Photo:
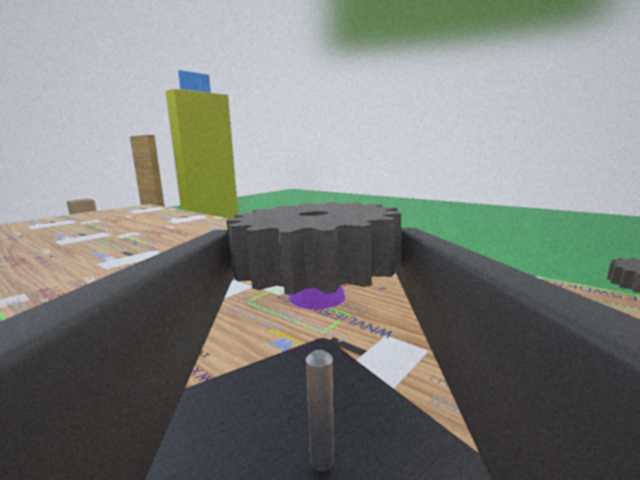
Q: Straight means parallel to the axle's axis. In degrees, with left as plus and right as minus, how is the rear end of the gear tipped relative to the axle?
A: +2°

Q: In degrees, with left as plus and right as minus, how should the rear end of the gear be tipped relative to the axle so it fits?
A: -2°

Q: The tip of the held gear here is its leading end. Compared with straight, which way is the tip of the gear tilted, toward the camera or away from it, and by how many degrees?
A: Toward the camera, 2°
